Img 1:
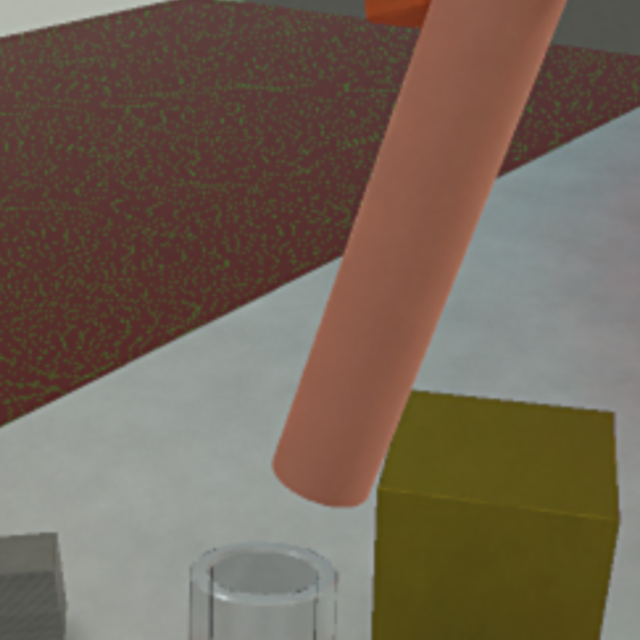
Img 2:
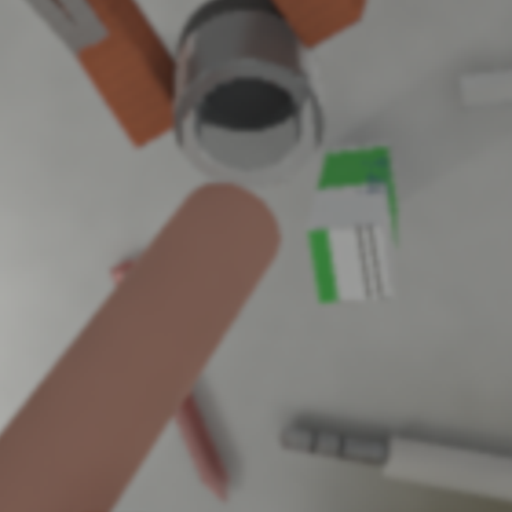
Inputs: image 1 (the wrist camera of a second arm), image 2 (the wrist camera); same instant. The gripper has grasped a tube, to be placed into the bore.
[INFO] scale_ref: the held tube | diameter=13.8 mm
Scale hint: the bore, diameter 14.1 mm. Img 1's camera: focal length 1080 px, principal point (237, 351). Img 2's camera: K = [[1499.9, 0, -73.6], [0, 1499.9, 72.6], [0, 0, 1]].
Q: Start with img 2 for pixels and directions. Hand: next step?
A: Tilt the tube's back end 20 degrees right, pivoting on its tip. Move the tube 3 mm right and 9 mm closer to the camera. Then push it straight in.
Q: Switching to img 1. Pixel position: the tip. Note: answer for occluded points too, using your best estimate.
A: (320, 476)
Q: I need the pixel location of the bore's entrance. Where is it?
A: (264, 569)
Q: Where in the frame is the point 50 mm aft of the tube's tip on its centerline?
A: (452, 122)
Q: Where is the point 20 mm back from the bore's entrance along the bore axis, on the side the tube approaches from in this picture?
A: (267, 423)
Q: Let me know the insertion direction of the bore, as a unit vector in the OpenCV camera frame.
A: [-0.02, 0.98, 0.22]
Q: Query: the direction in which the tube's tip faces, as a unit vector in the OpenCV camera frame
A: [-0.27, 0.87, 0.42]
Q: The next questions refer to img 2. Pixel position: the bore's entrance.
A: (247, 126)
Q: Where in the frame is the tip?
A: (229, 229)
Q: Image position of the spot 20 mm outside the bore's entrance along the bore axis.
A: (250, 204)
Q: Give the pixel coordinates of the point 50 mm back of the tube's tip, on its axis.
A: (66, 456)
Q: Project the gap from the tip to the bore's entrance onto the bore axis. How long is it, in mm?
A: 11 mm
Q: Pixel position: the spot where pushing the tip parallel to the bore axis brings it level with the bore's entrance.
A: (228, 187)
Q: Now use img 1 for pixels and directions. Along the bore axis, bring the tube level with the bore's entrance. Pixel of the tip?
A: (318, 552)
